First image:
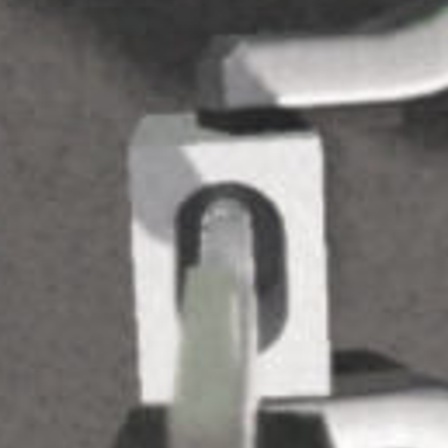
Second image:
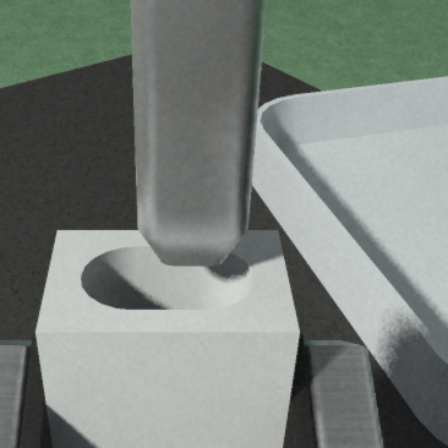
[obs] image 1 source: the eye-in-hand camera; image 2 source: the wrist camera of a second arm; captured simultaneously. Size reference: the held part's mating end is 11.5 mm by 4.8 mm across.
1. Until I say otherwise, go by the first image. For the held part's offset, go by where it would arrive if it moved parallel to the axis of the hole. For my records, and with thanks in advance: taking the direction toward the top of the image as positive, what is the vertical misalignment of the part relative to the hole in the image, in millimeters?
+3 mm

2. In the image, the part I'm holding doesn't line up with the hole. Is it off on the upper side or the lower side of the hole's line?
upper
